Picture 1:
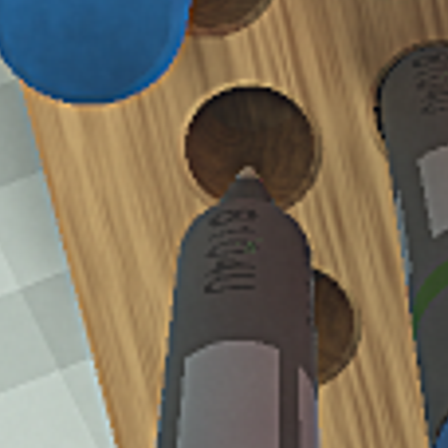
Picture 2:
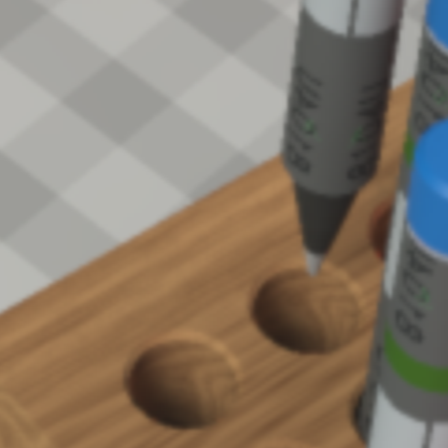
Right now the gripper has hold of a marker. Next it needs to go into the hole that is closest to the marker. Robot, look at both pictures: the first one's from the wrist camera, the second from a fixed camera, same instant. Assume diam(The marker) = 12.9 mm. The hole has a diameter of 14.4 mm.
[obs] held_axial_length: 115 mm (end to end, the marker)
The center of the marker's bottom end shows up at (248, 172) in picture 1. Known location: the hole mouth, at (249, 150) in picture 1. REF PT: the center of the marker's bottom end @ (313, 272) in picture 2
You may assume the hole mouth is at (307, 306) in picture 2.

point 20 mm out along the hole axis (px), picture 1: (246, 219)
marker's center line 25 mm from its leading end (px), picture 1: (244, 266)
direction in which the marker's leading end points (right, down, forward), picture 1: [0.00, -0.27, 0.96]
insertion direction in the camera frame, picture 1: [0.00, -0.27, 0.96]
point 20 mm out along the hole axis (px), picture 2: (320, 211)
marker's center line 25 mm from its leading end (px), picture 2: (330, 151)
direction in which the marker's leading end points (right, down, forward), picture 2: [-0.04, 0.76, 0.65]
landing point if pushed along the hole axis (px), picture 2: (308, 305)
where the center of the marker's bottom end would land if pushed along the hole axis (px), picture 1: (249, 148)
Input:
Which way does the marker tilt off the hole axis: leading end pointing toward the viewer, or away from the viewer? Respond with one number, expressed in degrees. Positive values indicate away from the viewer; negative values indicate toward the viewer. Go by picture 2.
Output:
0
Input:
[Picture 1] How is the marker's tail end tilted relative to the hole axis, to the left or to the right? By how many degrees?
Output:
0°
